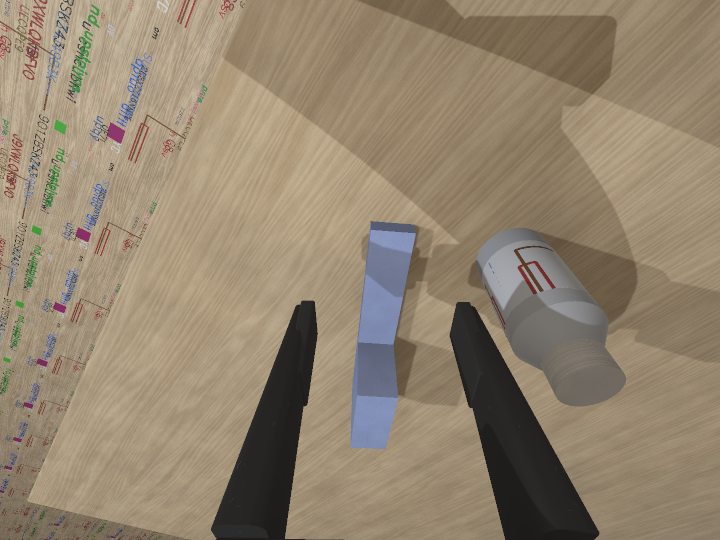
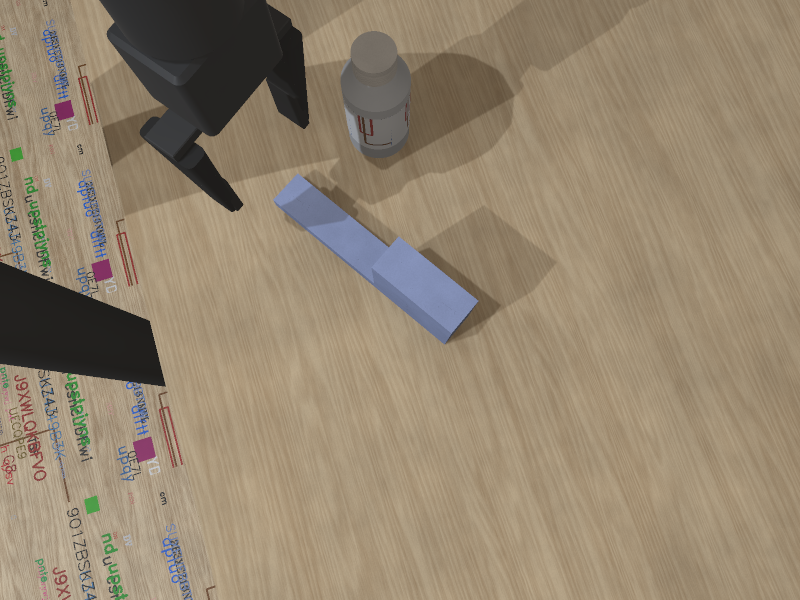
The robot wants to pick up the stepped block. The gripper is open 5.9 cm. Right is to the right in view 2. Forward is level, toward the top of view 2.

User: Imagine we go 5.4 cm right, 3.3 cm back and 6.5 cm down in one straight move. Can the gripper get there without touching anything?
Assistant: Yes
